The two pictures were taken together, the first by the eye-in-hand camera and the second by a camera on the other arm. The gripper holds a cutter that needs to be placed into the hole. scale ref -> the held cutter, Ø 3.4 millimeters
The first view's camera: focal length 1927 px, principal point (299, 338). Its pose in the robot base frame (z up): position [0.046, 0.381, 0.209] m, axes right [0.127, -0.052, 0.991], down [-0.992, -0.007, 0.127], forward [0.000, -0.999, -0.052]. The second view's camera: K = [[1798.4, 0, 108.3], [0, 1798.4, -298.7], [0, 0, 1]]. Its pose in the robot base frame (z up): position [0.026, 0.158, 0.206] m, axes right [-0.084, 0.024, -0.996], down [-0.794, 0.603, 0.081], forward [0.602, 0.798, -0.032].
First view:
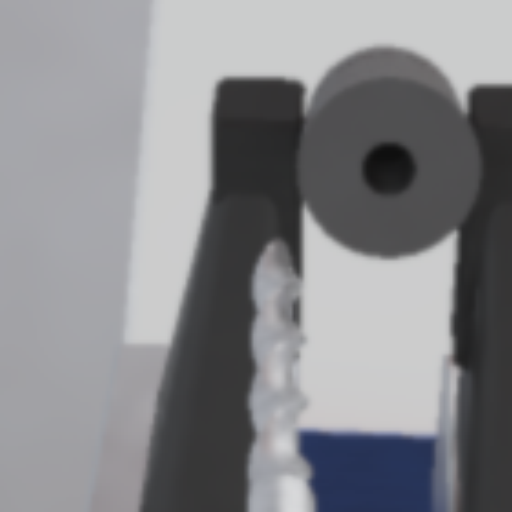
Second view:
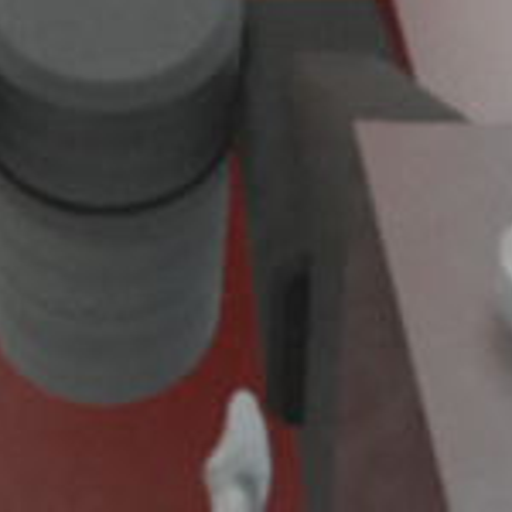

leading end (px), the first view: (279, 262)
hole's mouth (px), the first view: (388, 169)
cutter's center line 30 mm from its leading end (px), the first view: (280, 478)
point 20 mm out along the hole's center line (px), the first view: (394, 223)
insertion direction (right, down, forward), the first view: [0.03, -0.24, 0.97]
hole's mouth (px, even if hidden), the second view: (103, 297)
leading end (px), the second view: (243, 417)
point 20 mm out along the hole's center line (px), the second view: (101, 487)
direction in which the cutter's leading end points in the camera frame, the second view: [0.06, -0.88, -0.47]
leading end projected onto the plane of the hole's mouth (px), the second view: (243, 413)
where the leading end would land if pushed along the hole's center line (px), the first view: (279, 261)

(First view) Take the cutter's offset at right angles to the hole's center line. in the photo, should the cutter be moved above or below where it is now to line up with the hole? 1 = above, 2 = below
1

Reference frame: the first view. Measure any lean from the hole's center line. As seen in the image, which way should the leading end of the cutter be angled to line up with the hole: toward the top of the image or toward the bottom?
bottom

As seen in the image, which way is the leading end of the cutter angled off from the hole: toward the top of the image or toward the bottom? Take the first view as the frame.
top

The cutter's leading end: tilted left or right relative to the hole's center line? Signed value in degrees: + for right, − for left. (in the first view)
-2

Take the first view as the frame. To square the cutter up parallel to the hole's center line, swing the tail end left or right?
left
